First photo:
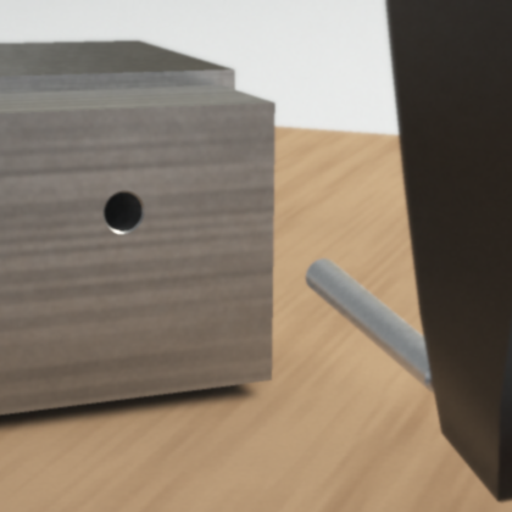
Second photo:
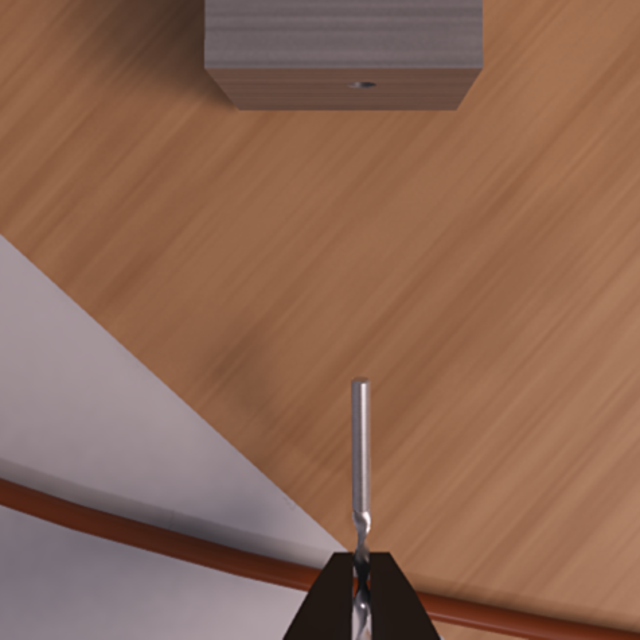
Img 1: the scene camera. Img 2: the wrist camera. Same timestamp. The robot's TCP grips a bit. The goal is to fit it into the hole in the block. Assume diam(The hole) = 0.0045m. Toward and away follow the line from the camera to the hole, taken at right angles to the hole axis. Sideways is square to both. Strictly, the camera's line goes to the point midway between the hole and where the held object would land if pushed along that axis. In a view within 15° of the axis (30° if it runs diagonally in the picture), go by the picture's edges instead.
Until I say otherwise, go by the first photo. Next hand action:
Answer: Tilt the bit's tail end 9 degrees up in the image and 5 degrees toward the camera, pivoting on its leading end. Move the bit 0.32 cm down in the image and 0.20 cm away from the camera. Then guide it straight in.
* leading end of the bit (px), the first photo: (319, 273)
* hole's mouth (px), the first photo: (123, 212)
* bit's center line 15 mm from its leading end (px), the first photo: (399, 340)
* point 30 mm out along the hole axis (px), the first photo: (235, 269)
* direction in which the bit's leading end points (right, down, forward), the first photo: [-0.52, -0.41, 0.75]
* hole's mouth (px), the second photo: (362, 85)
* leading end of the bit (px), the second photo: (360, 378)
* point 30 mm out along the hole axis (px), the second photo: (362, 262)
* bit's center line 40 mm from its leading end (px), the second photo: (362, 606)
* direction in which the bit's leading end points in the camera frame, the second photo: [-0.01, -0.99, -0.14]
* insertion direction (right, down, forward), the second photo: [0.00, -1.00, 0.03]
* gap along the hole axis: 4.88 cm
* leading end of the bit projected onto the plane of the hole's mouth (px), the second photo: (360, 80)
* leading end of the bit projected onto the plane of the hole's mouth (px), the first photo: (121, 179)
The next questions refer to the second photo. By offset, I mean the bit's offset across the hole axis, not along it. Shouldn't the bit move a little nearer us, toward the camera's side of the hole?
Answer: No
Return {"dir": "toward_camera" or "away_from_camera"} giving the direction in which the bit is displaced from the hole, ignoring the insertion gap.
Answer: {"dir": "toward_camera"}
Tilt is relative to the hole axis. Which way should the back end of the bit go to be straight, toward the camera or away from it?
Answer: Toward the camera, by 10°.
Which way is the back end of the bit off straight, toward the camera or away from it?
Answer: Away from the camera, by 10°.
